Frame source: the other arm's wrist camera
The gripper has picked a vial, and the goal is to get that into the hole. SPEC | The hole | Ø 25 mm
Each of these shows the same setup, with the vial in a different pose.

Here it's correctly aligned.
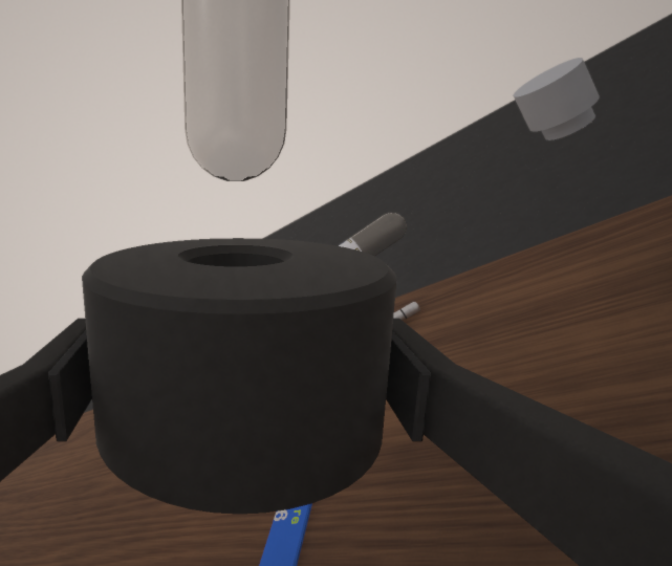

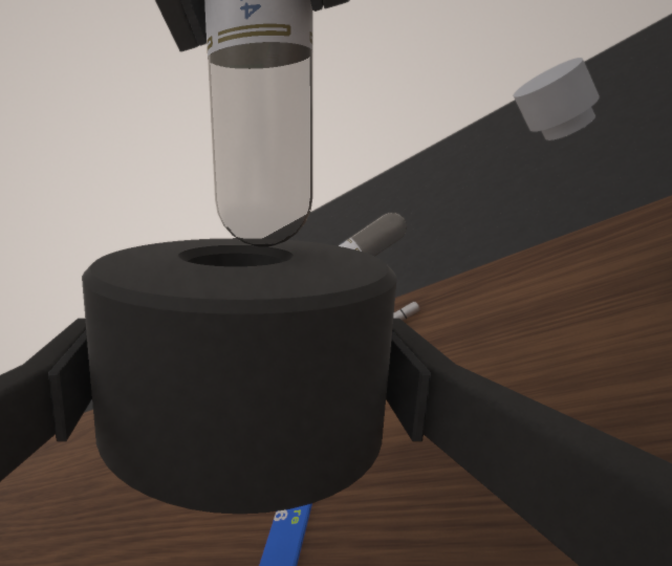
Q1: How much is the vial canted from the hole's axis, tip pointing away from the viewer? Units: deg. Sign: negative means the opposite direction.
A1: -1
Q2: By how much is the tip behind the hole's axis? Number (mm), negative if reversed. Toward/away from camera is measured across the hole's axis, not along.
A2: 0.6
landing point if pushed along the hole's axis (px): (264, 254)

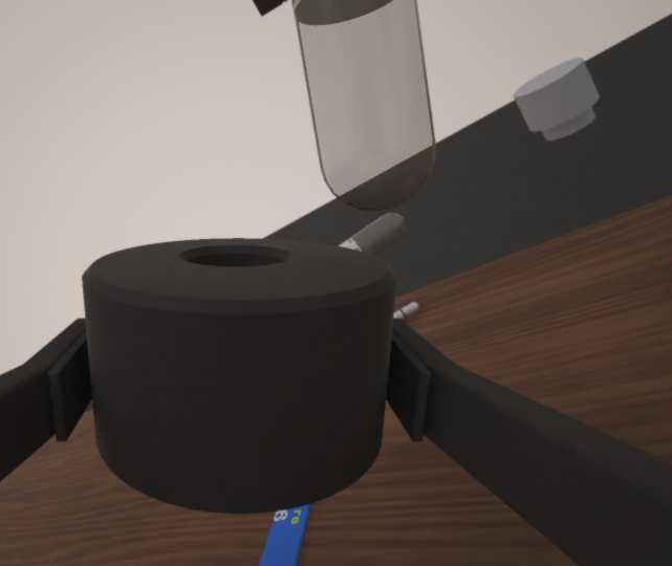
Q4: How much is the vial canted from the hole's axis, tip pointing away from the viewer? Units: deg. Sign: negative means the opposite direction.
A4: -4
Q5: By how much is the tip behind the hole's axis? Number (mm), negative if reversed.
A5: -7.3
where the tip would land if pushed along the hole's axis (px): (379, 264)

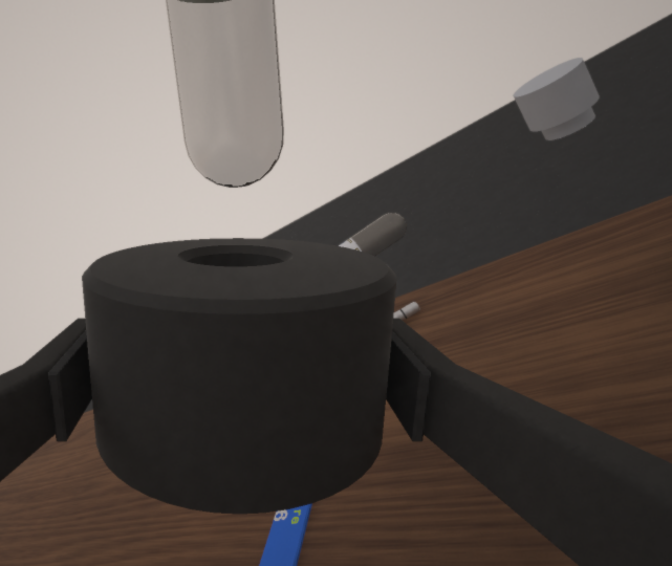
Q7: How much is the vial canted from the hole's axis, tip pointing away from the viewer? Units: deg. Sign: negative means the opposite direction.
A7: 2
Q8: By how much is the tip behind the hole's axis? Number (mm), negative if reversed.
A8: 1.8
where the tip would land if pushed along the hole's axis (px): (239, 253)

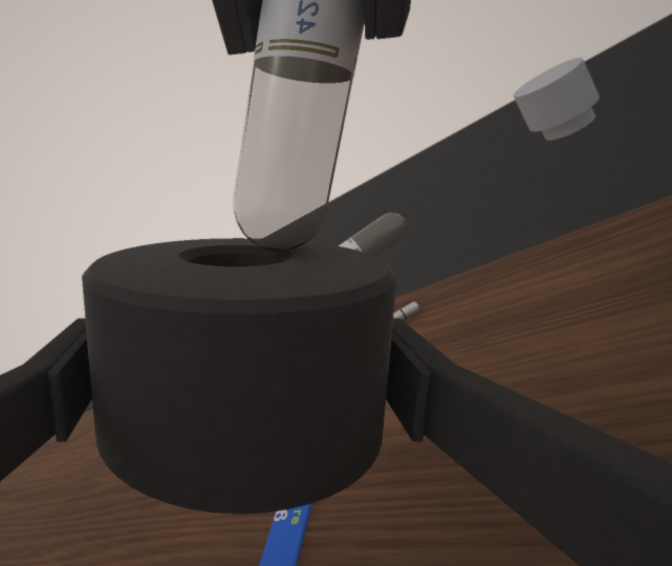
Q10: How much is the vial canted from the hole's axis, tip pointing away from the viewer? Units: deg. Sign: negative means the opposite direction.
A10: -1
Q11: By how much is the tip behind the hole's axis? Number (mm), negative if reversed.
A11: 4.9
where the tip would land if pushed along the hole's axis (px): (271, 251)

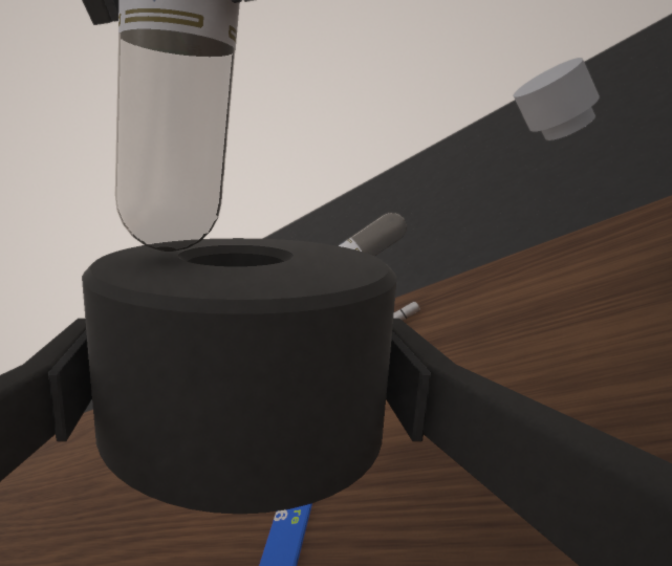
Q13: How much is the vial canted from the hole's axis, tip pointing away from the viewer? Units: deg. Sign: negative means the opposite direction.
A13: 3
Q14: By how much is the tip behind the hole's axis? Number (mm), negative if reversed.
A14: -6.1
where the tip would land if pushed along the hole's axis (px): (166, 260)

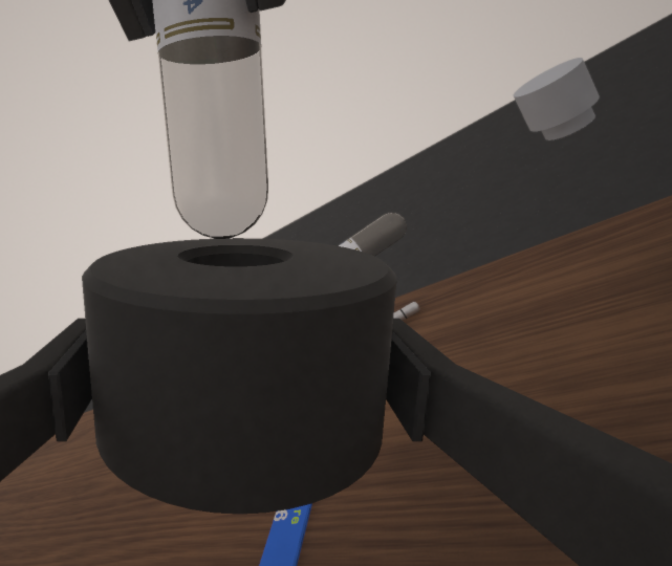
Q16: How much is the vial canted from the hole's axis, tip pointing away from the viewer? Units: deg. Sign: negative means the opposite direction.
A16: -1
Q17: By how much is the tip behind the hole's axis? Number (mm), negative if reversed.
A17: 2.4
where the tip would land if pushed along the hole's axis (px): (224, 252)

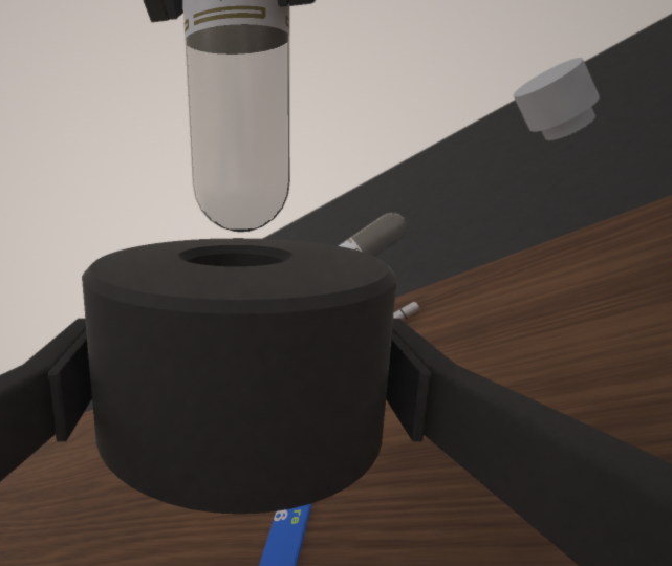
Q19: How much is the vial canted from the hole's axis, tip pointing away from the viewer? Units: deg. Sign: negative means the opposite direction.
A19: -1
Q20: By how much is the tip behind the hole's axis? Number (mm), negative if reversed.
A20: 1.5
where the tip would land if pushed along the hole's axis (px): (242, 253)
